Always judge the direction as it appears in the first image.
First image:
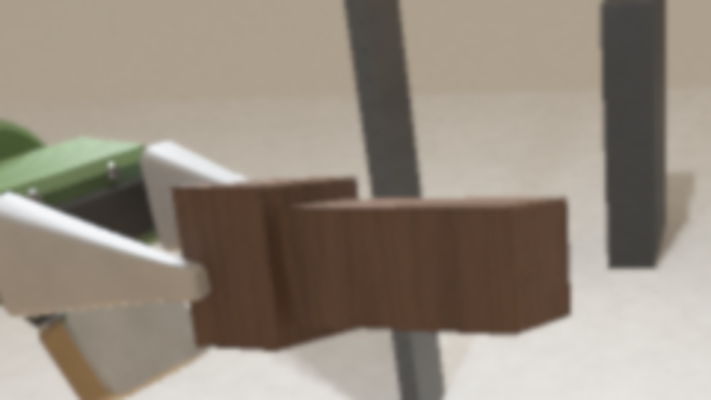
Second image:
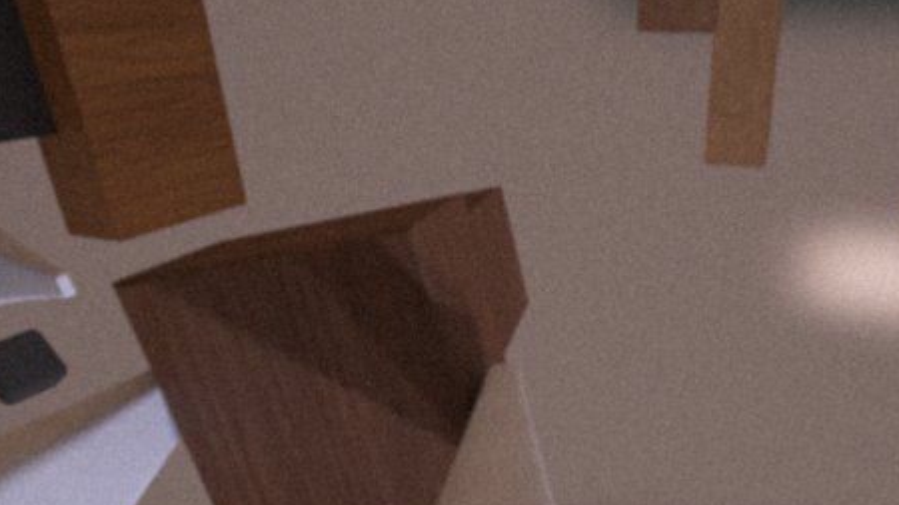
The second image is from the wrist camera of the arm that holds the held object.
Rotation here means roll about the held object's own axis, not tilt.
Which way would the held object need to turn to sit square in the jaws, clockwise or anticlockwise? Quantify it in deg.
anticlockwise, 12°

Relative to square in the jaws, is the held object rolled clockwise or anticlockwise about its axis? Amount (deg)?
clockwise, 12°

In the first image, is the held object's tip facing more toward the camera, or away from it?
toward

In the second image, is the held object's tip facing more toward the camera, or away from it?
away
